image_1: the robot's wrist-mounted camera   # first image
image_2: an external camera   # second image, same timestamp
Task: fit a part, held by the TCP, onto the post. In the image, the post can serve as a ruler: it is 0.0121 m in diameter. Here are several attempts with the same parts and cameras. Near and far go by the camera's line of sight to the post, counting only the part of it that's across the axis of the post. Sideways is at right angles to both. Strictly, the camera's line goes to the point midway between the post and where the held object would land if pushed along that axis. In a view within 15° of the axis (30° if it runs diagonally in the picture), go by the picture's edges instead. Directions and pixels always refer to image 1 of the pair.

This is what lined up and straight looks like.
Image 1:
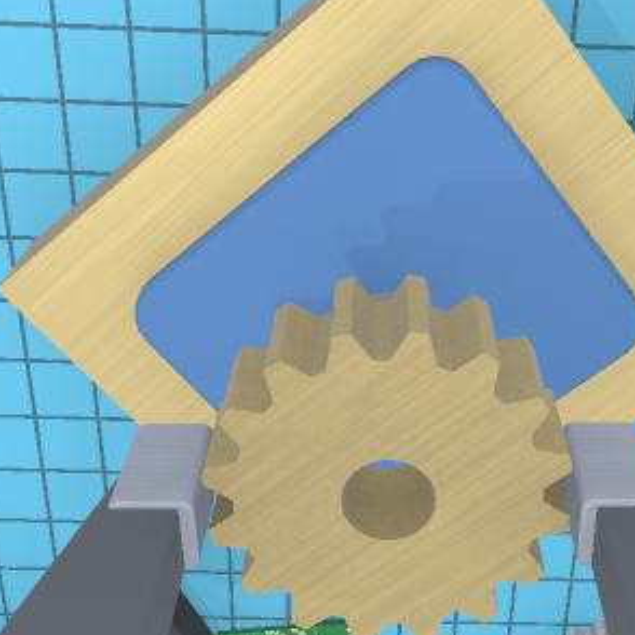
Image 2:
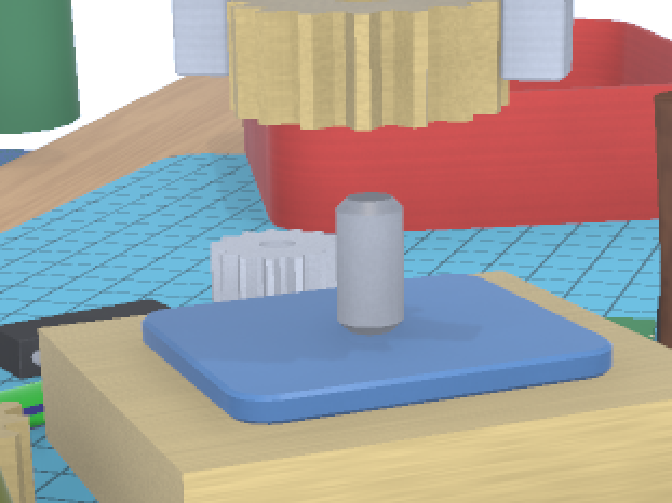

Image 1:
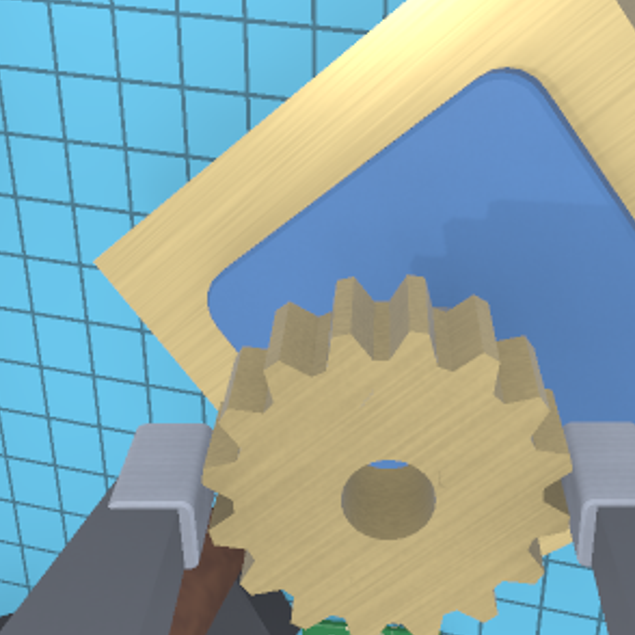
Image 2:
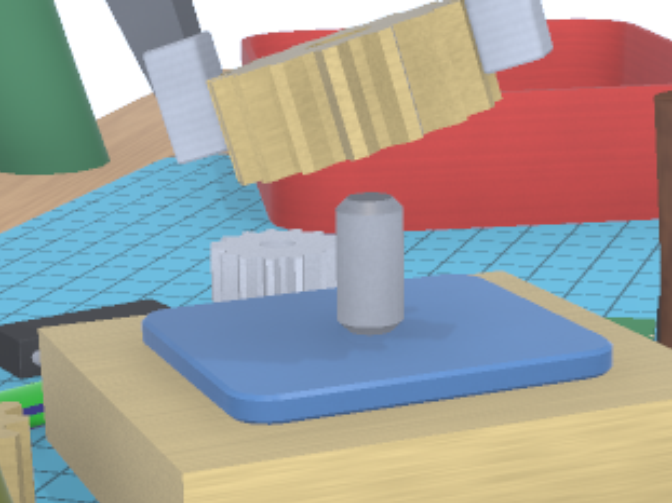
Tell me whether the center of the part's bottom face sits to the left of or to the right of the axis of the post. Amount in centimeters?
0.00 cm
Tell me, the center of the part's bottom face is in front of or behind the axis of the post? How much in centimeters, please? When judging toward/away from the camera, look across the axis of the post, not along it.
0.00 cm
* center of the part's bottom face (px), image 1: (388, 432)
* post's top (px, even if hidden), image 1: (406, 400)

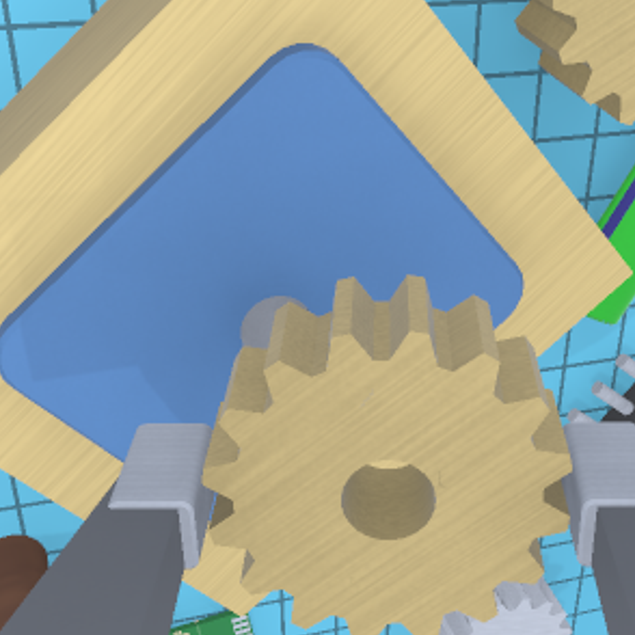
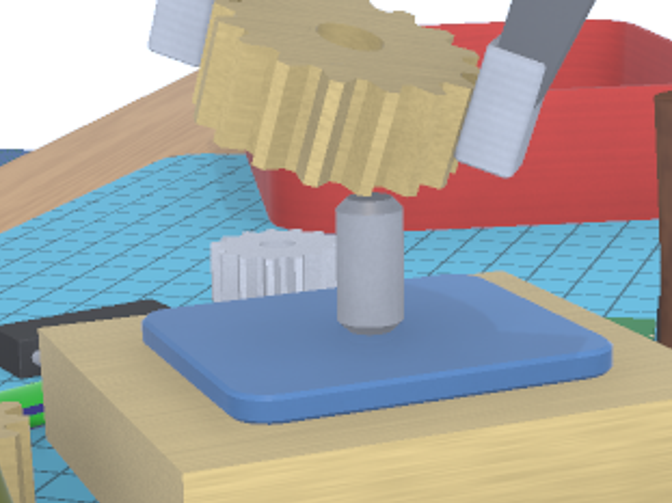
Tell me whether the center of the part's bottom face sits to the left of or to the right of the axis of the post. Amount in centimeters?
right, 0.76 cm
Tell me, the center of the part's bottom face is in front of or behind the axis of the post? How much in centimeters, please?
behind, 0.34 cm
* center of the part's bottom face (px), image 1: (388, 432)
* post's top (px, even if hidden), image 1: (312, 401)

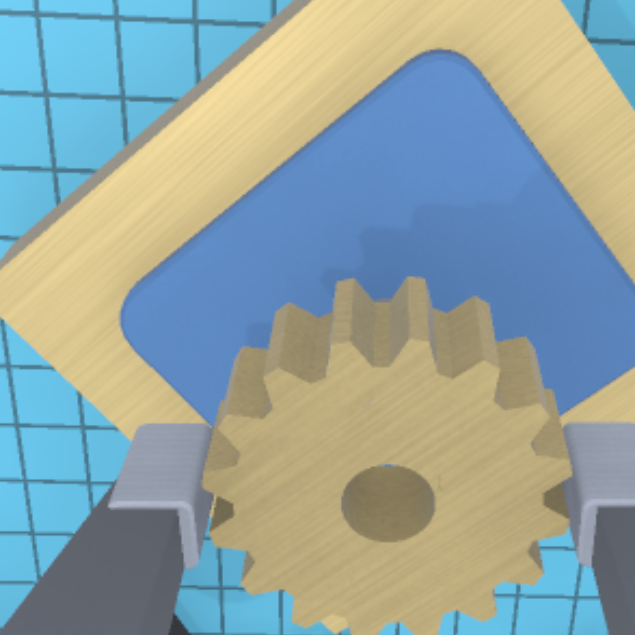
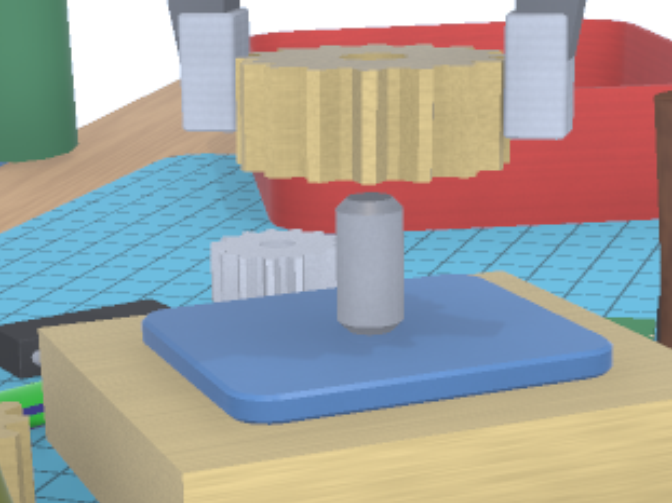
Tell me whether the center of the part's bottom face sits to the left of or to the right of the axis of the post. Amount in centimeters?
right, 0.01 cm
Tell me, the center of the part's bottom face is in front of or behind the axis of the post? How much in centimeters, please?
behind, 0.29 cm
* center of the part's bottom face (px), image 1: (388, 430)
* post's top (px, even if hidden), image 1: (387, 395)

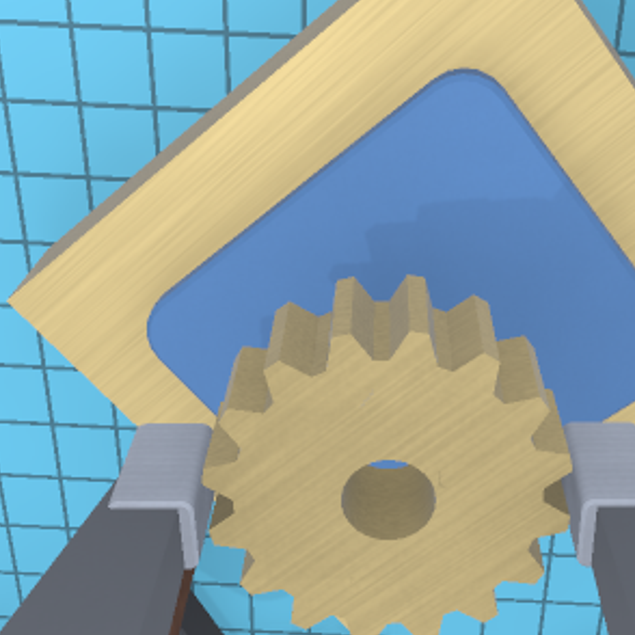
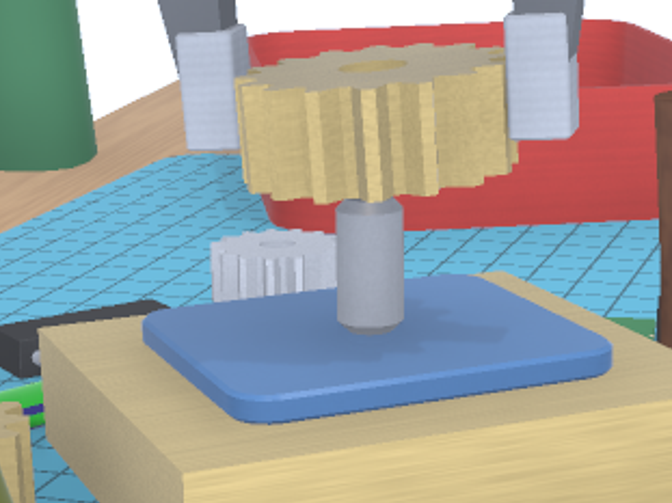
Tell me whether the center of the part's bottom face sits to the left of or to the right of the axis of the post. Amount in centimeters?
left, 0.20 cm
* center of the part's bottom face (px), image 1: (388, 432)
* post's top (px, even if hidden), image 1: (403, 416)

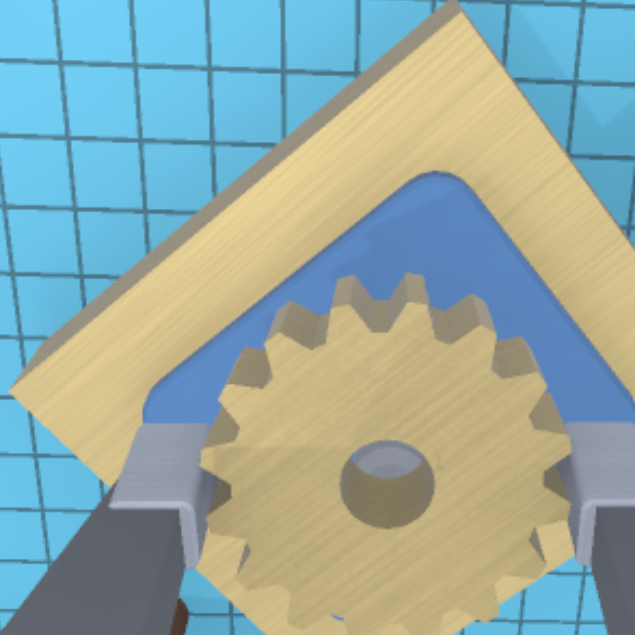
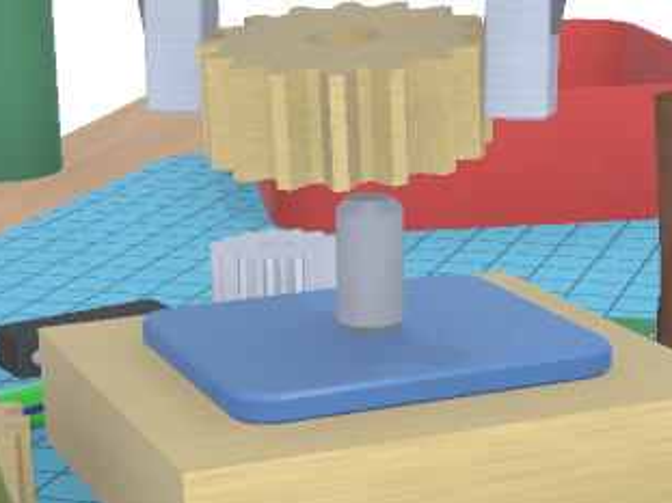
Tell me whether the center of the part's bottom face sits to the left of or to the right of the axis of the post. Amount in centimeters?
left, 0.04 cm
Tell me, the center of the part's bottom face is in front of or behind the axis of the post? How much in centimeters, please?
in front, 1.44 cm
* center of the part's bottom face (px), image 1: (387, 438)
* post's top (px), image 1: (390, 486)
